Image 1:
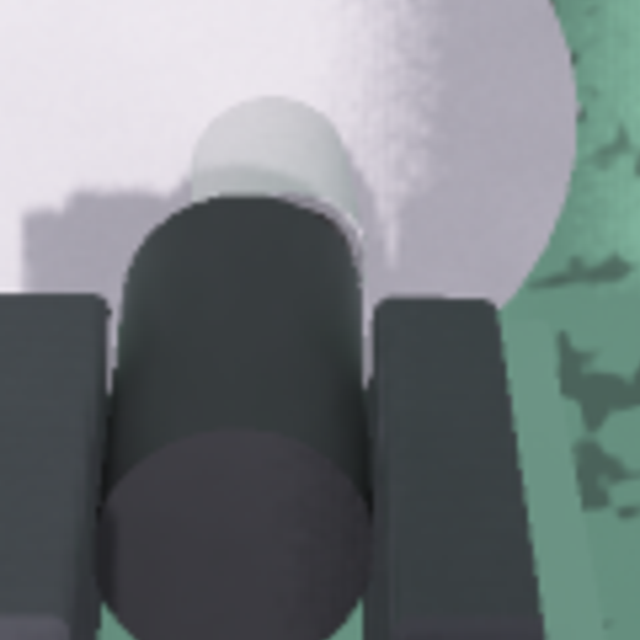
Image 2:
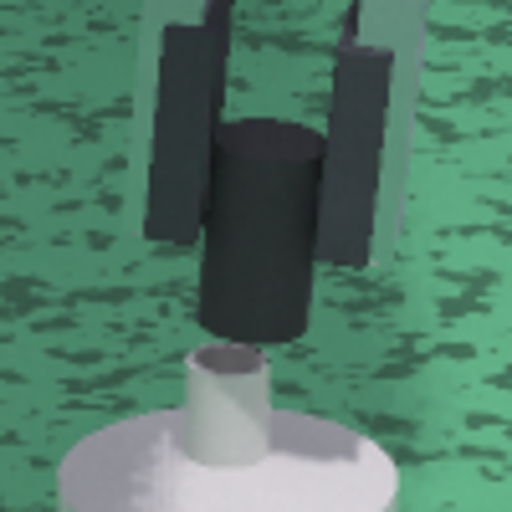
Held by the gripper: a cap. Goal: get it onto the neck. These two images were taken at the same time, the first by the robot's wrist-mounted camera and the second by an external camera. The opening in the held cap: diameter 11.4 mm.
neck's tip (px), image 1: (285, 268)
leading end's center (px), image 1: (242, 299)
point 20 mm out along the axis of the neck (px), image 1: (316, 451)
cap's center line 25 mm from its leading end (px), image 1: (234, 551)
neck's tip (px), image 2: (228, 357)
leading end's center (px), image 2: (251, 322)
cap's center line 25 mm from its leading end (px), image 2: (271, 140)
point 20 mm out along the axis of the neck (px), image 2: (229, 212)
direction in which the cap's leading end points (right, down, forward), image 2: [-0.04, 0.89, 0.46]
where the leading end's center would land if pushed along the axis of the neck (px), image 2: (251, 362)
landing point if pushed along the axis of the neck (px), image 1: (236, 252)
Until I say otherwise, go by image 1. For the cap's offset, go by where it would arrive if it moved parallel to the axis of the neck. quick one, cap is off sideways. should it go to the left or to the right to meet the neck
to the right
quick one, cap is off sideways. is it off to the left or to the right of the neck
to the left
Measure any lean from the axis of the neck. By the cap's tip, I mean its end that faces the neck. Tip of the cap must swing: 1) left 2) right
1
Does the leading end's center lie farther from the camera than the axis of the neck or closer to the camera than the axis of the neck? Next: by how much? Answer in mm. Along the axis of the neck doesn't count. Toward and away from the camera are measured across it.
closer, 2 mm
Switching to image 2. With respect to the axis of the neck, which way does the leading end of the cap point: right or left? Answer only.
left
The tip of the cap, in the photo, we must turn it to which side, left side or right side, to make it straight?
right
